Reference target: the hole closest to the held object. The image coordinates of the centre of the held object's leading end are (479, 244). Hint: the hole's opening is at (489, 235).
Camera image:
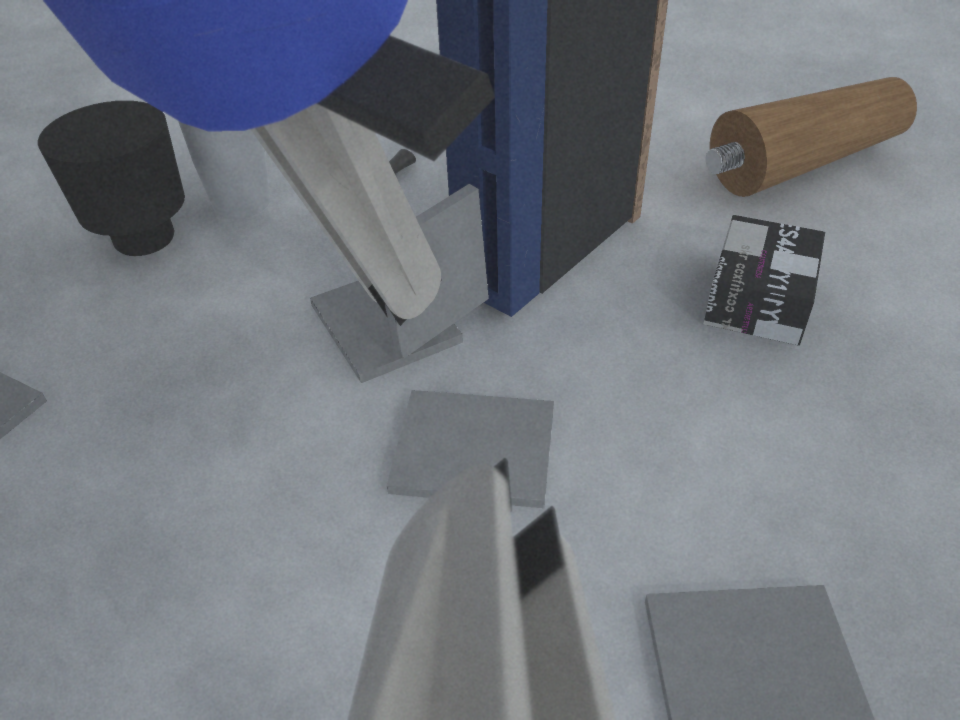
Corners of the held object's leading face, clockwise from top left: (469, 183), (478, 188), (489, 298), (481, 293)
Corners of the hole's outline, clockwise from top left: (481, 170), (494, 176), (496, 294), (484, 288)
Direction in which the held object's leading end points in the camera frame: [0.73, -0.54, 0.42]
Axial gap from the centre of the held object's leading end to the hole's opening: 5.3 mm
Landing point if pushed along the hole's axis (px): (490, 236)
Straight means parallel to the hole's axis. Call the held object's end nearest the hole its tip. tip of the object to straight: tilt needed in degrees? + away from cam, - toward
+8°
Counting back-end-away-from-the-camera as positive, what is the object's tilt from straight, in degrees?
8 degrees
